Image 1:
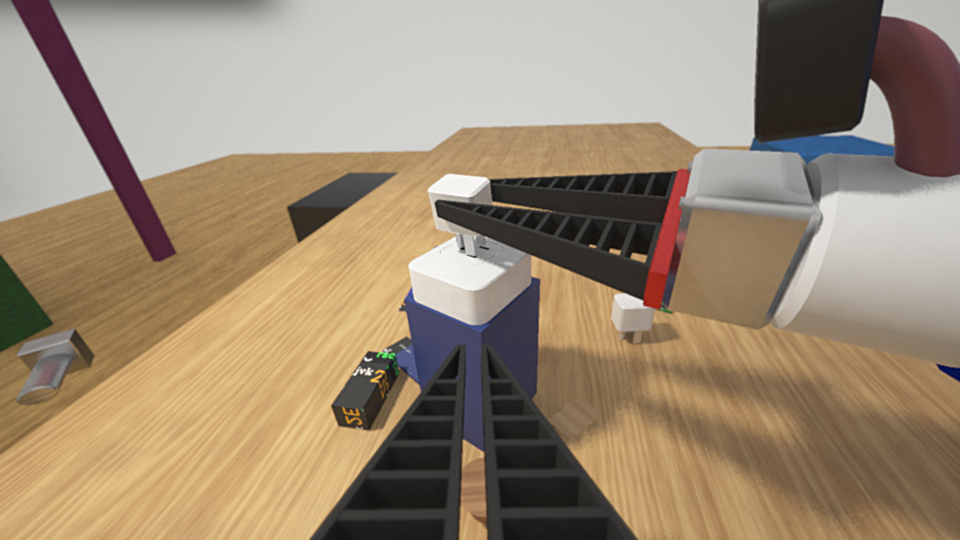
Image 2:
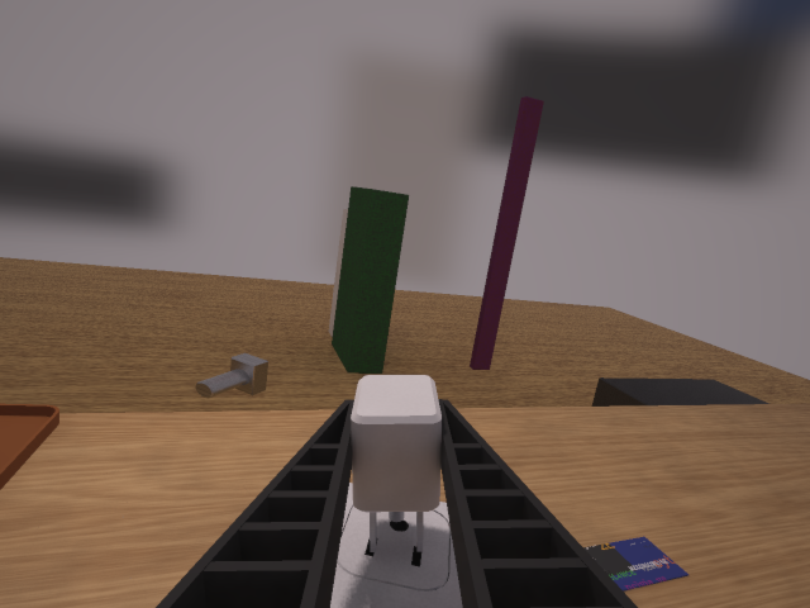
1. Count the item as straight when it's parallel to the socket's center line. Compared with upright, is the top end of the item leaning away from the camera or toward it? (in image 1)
toward

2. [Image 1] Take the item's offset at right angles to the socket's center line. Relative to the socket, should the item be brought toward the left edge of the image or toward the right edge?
It should be brought toward the right edge.

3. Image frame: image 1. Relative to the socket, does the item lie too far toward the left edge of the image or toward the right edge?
It lies too far toward the left edge.

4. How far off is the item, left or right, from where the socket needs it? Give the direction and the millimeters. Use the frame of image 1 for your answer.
1.2 mm left

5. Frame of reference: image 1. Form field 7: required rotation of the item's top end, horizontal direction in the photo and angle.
Right, 4°

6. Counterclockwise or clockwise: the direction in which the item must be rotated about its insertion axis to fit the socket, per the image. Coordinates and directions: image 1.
clockwise

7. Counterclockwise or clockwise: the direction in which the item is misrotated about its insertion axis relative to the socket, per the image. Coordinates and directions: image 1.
counterclockwise
